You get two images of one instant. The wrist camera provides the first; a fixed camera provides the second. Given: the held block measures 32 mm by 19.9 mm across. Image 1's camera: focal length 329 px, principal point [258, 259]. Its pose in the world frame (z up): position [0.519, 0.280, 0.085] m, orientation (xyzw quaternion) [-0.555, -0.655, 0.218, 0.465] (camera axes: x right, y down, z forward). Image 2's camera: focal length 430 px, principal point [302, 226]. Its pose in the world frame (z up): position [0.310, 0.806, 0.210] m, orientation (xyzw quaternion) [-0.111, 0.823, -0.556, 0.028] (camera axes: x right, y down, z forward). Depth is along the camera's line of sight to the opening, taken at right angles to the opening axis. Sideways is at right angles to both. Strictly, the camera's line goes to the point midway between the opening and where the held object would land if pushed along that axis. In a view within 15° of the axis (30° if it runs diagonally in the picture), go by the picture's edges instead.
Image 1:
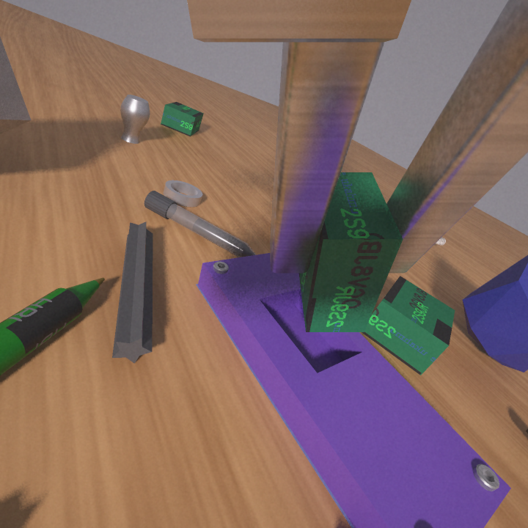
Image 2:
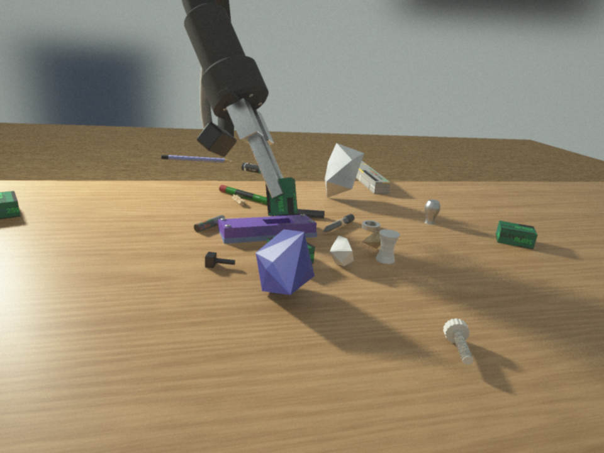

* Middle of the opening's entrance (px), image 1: [309, 324]
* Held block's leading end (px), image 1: [327, 295]
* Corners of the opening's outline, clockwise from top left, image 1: [258, 299], [303, 288], [362, 351], [317, 373]
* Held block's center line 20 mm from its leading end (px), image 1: [337, 257]
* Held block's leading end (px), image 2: [283, 214]
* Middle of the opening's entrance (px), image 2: [278, 221]
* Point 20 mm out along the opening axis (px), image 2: [278, 205]
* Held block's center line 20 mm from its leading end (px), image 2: [281, 198]
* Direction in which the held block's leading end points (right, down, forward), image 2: [0.08, 1.00, -0.03]
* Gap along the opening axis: 10 mm
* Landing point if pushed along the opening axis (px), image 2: [283, 222]
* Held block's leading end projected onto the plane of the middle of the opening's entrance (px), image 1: [318, 313]

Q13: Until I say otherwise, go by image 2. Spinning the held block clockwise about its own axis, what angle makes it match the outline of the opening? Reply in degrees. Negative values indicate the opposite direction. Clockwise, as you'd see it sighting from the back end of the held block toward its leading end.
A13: -32

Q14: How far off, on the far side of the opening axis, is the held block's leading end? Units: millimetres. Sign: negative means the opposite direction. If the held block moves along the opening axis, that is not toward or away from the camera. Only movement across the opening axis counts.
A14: -7

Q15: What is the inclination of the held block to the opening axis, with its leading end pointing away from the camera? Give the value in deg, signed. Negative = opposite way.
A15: -18

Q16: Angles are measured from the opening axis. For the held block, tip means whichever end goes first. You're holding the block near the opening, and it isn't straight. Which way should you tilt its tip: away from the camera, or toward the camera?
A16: away

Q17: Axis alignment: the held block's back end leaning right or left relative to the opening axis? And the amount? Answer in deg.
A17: 6° left

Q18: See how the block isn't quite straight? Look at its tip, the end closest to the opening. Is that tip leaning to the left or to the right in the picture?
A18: Right
